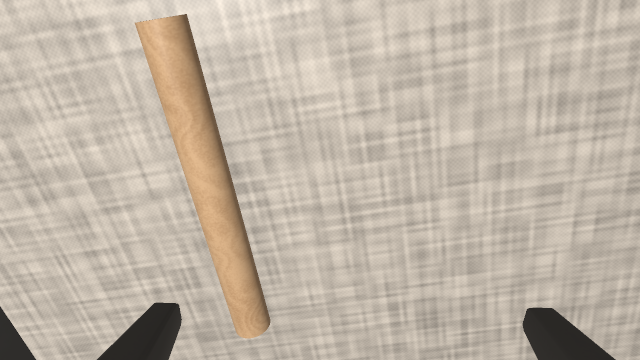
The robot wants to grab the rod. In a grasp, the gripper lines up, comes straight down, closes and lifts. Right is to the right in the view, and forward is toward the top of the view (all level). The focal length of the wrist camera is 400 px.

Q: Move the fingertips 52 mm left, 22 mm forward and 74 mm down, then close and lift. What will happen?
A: It's held firmly, and lifts cleanly.

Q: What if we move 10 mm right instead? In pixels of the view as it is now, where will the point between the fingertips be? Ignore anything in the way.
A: (382, 314)

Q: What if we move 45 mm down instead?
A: (345, 235)

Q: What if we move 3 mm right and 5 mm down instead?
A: (360, 304)

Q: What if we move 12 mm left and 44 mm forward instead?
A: (311, 190)

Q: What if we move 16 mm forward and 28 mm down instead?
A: (348, 226)

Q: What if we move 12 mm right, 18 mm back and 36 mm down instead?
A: (373, 285)

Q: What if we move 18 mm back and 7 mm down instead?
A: (349, 337)
